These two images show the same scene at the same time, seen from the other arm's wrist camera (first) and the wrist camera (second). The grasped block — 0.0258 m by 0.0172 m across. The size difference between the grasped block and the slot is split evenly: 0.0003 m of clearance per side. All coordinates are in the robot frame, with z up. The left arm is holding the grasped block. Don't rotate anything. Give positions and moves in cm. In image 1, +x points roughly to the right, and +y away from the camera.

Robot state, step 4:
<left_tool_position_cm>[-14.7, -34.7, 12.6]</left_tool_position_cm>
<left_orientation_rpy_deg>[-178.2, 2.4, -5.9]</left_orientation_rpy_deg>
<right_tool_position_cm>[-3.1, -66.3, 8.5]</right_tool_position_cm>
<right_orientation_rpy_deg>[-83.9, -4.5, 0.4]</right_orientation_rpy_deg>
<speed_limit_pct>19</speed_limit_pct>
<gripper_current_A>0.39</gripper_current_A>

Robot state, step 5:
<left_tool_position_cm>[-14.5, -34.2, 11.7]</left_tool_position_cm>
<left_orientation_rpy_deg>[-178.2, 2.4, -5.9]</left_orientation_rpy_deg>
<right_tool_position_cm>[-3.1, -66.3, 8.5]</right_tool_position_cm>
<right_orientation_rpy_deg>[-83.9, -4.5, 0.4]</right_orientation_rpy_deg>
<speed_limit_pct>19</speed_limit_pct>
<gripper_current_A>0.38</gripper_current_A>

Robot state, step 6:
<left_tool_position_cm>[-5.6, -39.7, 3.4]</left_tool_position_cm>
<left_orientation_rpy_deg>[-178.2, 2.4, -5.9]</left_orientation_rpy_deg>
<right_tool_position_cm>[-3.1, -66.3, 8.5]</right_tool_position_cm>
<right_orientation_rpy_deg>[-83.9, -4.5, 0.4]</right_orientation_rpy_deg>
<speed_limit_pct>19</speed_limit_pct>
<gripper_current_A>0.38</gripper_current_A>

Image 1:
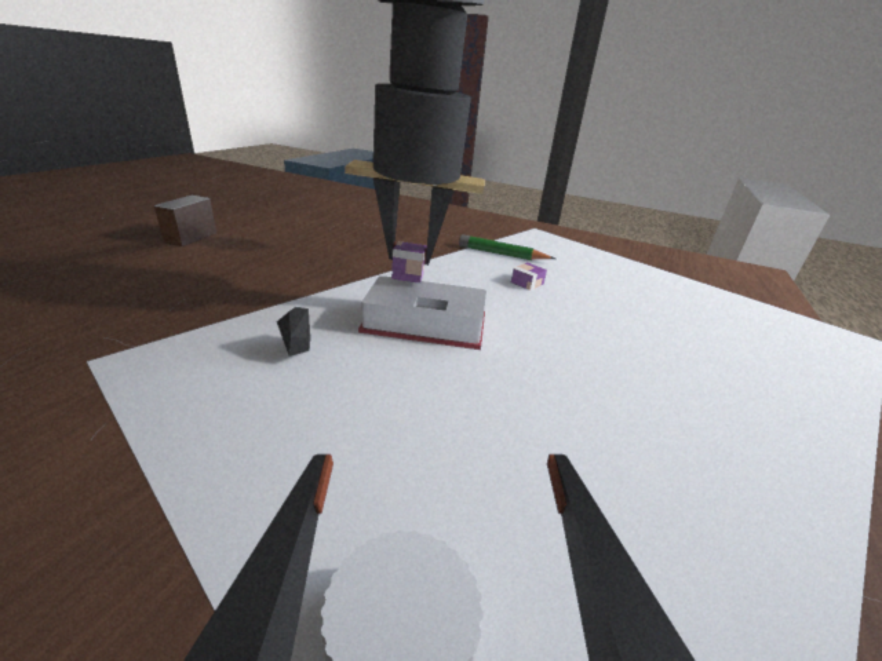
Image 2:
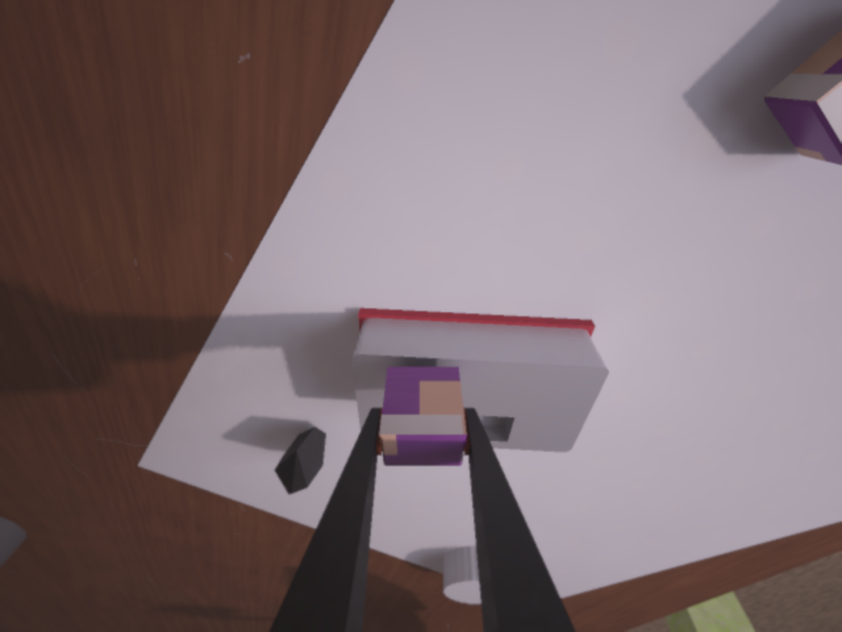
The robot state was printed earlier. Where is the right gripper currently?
[-3.1, -66.3, 8.5]
